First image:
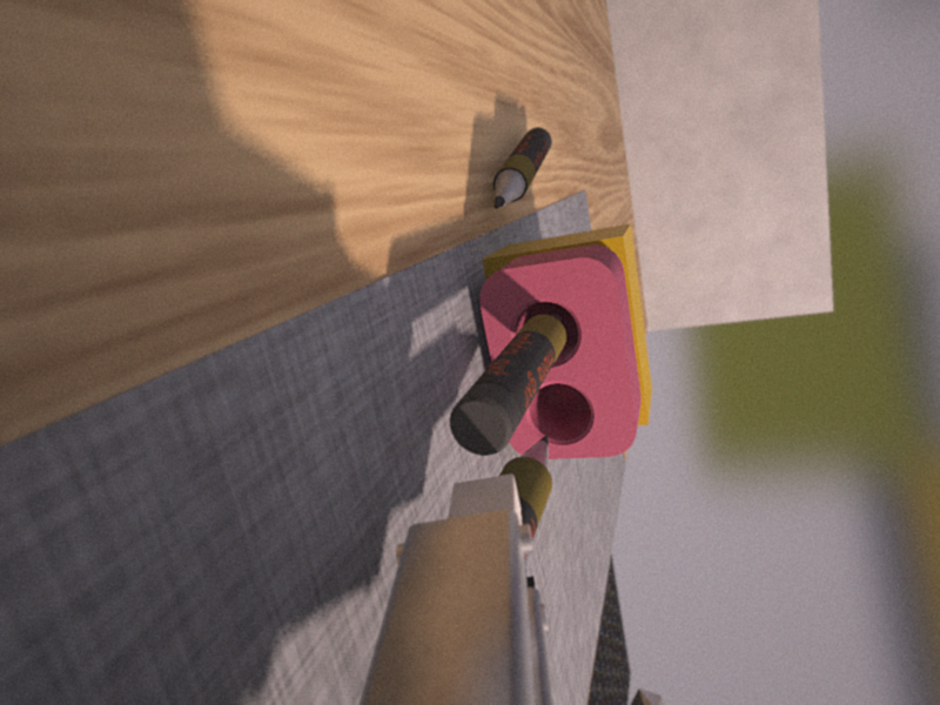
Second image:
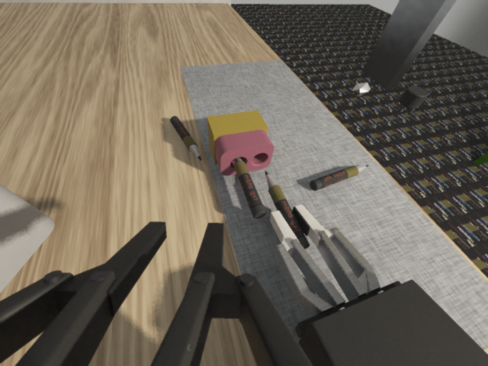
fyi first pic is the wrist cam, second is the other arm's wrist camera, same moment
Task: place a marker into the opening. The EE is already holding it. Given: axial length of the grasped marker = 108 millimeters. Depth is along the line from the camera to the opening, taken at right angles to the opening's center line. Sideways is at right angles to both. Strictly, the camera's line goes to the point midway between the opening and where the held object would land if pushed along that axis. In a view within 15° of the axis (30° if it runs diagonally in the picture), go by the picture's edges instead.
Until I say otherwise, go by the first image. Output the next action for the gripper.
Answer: It's lined up and straight, so slide it straight in.

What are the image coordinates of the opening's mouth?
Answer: [559, 413]

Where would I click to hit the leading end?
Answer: [546, 437]

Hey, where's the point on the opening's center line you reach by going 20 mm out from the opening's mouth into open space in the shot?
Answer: [548, 436]

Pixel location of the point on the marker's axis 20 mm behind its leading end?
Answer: [533, 465]

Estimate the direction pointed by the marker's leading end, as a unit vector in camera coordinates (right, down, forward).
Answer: [0.31, -0.30, 0.90]

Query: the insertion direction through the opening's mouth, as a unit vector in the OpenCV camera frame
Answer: [0.31, -0.30, 0.90]

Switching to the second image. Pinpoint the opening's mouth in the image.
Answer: [259, 159]

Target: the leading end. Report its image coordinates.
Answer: [265, 171]

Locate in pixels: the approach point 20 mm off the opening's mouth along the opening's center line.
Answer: [265, 170]

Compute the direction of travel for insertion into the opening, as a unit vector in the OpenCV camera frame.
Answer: [-0.30, -0.78, 0.55]

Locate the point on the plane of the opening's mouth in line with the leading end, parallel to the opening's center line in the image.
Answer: [259, 160]

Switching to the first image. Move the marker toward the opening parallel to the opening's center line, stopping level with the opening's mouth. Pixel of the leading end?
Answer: [556, 414]
